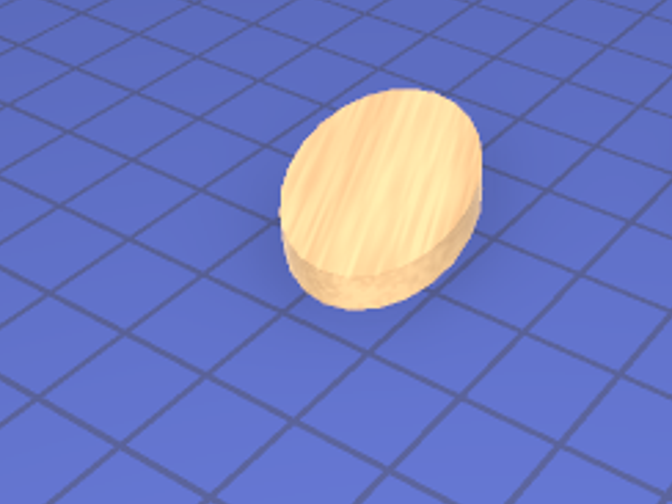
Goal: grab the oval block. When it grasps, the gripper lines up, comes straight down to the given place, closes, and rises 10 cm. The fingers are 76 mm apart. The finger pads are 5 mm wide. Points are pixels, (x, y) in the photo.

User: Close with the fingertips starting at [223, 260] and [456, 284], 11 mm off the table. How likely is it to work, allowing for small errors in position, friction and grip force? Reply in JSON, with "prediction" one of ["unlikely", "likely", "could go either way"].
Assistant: {"prediction": "could go either way"}
